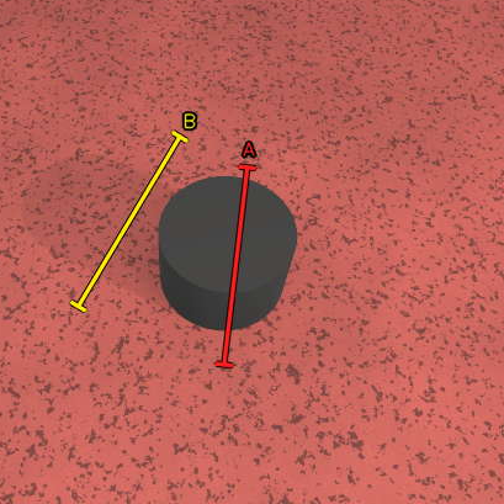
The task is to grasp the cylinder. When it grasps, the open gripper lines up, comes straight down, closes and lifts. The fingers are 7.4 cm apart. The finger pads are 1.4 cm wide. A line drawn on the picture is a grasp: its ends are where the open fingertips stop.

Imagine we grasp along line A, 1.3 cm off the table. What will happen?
It's held firmly, and lifts cleanly.
